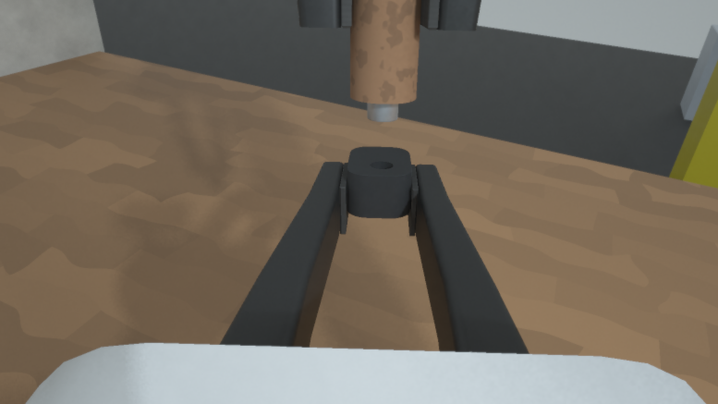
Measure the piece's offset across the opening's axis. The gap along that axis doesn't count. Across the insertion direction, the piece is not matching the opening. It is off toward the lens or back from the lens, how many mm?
Toward the lens, 52 mm.
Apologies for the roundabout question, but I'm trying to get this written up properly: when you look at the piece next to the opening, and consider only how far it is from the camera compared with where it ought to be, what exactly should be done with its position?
Move it farther from the camera
